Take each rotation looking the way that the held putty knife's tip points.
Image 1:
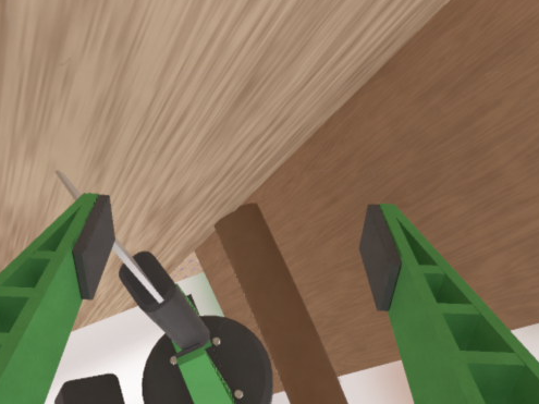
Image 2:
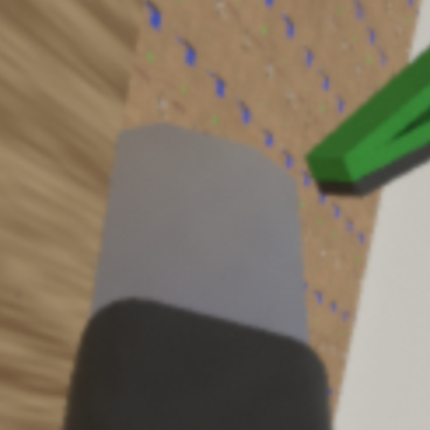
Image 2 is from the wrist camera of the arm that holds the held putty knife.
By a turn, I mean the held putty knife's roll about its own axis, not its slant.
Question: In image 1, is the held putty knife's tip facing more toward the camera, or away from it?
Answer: Toward

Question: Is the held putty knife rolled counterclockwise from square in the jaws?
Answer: No
